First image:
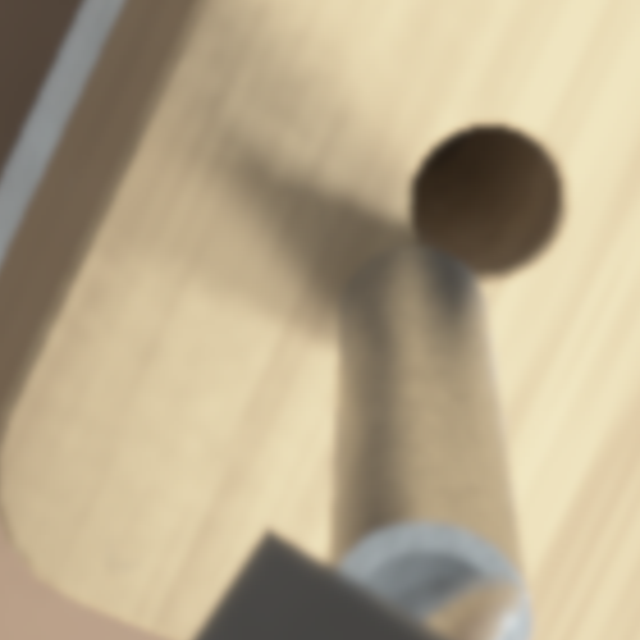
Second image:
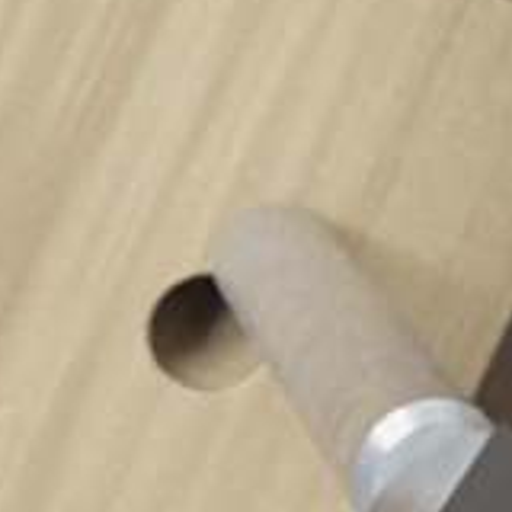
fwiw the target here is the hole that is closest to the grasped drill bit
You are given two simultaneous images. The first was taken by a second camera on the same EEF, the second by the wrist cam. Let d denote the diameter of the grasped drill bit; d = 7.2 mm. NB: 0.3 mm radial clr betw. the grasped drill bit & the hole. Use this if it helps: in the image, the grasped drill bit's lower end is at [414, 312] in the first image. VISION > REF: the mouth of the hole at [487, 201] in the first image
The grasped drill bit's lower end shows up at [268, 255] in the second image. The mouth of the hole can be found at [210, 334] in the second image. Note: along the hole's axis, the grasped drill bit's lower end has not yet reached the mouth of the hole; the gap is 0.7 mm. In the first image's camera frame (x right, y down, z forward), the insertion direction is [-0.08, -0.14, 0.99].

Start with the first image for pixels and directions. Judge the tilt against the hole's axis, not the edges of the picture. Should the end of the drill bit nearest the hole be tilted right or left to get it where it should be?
left
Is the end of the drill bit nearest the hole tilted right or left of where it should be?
right
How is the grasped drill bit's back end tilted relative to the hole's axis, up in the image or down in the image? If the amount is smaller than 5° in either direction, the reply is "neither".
neither
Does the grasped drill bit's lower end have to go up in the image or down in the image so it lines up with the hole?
Up
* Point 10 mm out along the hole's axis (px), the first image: [542, 264]
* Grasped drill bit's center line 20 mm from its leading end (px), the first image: [421, 480]
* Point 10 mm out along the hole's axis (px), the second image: [209, 400]
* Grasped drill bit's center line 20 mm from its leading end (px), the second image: [357, 376]
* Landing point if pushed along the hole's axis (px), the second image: [268, 251]
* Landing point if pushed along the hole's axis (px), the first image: [410, 307]
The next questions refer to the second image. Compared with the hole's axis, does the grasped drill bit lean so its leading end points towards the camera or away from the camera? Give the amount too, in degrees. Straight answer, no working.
0°
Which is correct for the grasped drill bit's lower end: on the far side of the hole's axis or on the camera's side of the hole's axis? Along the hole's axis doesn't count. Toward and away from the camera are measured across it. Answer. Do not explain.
Camera's side
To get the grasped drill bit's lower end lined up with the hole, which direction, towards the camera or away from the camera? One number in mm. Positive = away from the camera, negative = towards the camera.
5.2
